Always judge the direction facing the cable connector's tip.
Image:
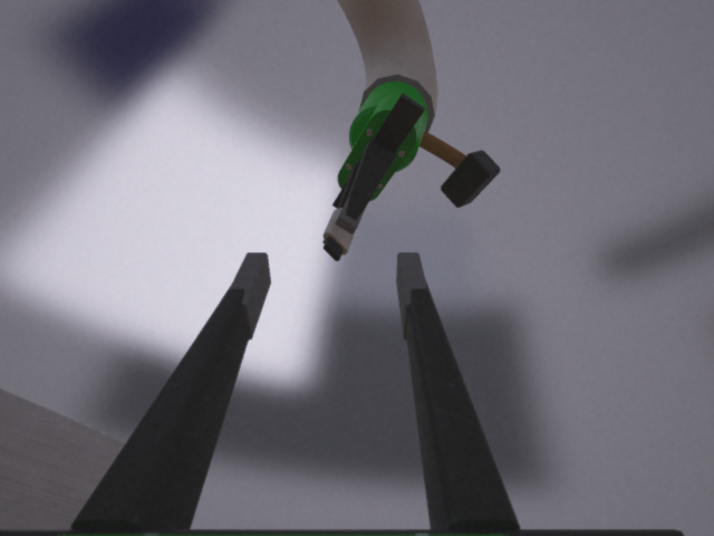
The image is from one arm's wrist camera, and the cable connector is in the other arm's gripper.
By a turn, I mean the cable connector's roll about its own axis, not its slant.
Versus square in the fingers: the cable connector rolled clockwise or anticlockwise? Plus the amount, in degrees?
22 deg clockwise
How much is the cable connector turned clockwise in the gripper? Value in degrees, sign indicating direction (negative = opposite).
22
